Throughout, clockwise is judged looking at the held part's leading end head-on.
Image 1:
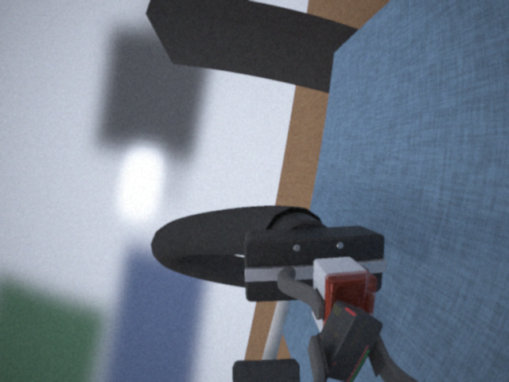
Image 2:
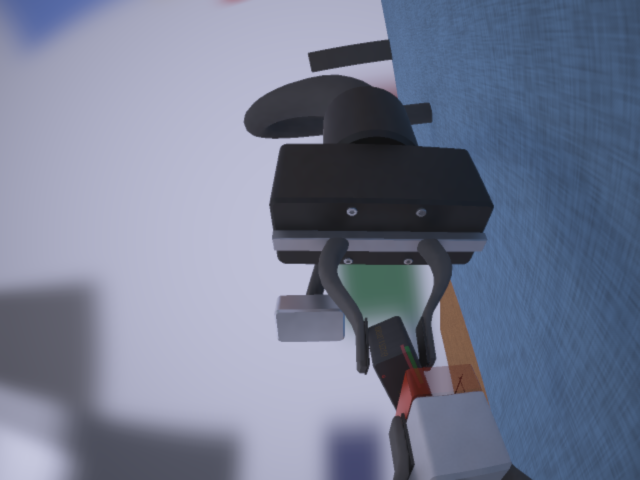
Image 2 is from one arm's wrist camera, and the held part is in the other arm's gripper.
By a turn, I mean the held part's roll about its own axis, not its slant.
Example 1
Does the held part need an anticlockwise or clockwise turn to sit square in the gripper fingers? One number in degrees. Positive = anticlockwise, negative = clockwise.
-26
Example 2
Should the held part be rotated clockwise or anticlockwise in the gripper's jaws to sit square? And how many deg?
26 degrees clockwise
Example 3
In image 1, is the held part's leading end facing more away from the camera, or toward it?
Away
